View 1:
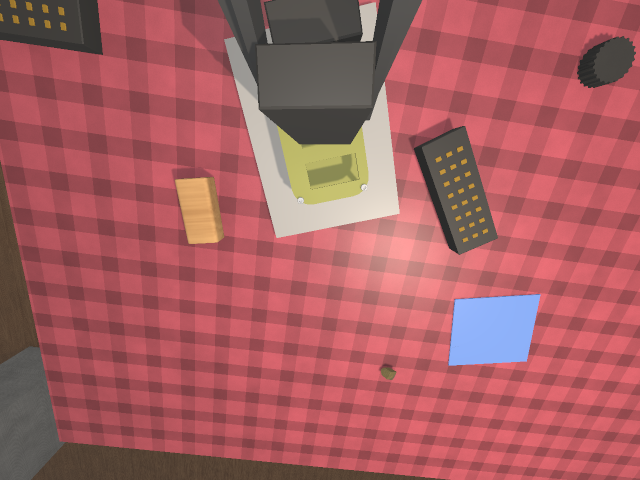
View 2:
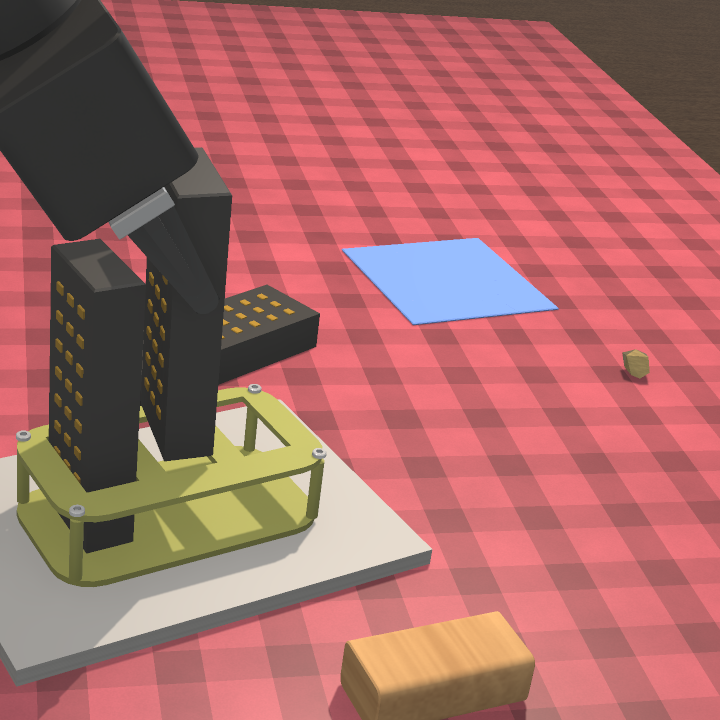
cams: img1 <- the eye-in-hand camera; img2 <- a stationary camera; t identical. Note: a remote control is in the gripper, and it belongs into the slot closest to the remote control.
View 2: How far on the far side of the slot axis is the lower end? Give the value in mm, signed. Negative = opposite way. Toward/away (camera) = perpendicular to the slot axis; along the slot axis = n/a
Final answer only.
1

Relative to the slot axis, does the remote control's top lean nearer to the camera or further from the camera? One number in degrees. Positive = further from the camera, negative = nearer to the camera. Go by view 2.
-3

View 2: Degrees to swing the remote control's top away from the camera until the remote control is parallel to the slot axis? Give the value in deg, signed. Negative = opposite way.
3

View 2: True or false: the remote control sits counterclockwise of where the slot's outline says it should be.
False.

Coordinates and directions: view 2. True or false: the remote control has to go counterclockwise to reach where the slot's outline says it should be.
True.

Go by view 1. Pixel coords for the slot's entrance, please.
(324, 128)

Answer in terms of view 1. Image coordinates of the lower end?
(325, 131)

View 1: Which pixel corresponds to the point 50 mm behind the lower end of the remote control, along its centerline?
(322, 117)

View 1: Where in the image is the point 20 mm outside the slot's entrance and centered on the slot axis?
(325, 124)

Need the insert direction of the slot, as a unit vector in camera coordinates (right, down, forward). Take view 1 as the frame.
[0.00, -0.28, 0.96]

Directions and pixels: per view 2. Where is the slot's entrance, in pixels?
(169, 441)

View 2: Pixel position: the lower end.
(176, 430)

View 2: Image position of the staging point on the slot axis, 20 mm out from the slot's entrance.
(172, 398)

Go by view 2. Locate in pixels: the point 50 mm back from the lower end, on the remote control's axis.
(182, 324)

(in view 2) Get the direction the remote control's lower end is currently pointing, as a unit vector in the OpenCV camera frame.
[-0.11, 0.84, 0.53]

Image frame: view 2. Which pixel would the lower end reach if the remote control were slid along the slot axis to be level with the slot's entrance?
(175, 440)

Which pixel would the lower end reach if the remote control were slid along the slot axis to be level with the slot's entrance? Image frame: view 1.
(324, 132)

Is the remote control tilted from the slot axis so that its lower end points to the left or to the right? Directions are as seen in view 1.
right
